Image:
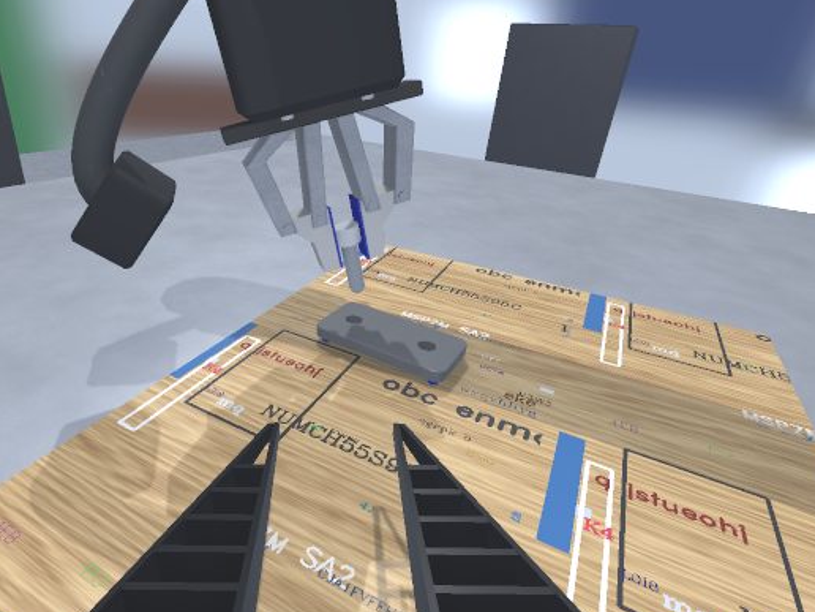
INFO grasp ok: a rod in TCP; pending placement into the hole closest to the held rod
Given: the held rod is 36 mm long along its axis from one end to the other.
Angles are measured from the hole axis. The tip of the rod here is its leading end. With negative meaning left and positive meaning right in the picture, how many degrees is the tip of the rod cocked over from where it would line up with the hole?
15°
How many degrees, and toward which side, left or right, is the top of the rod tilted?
15 degrees, left
